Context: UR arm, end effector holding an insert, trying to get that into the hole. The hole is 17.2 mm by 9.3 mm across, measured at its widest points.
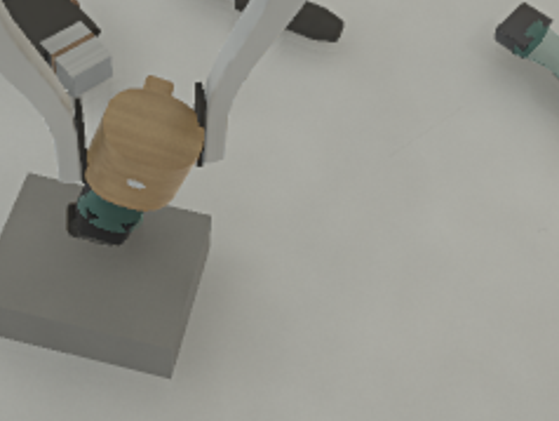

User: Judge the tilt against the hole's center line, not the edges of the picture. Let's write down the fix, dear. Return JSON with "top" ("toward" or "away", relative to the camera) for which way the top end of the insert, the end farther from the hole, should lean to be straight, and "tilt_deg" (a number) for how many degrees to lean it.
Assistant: {"top": "away", "tilt_deg": 5}
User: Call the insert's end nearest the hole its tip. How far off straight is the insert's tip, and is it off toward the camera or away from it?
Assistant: 5°, away from the camera
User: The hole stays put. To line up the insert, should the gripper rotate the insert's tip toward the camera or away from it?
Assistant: Rotate the tip 5° toward the camera.
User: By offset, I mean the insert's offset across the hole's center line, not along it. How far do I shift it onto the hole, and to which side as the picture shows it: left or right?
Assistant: 1.7 mm to the left
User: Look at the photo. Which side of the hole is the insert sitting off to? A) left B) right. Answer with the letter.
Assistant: B
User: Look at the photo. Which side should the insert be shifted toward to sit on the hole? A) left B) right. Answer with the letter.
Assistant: A
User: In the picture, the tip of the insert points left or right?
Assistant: left
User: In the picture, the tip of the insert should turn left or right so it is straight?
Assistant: right
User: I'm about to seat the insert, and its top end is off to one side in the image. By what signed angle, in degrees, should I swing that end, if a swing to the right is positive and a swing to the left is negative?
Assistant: -16°
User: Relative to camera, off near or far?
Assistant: Near
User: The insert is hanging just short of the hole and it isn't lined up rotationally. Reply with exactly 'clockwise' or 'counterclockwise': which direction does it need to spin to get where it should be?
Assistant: clockwise
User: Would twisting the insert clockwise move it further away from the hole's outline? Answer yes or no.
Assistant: No
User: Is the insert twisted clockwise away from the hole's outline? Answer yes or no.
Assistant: No
